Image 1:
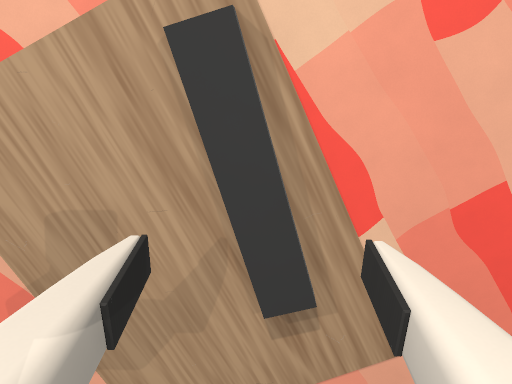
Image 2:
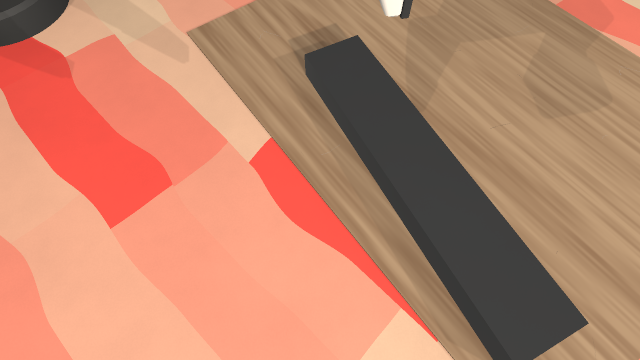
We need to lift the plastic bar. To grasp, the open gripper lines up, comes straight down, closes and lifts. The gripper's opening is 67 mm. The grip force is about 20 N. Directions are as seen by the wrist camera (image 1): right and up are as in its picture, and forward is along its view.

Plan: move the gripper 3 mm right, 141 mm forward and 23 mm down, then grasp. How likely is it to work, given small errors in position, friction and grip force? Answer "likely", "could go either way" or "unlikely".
could go either way

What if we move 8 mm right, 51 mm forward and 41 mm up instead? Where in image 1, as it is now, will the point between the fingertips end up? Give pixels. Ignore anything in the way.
(274, 146)

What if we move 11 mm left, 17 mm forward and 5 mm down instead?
(225, 261)

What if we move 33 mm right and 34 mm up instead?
(359, 146)

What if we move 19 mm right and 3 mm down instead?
(316, 265)

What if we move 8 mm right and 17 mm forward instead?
(279, 247)

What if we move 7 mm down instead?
(256, 276)

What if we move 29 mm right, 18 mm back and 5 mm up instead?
(363, 247)
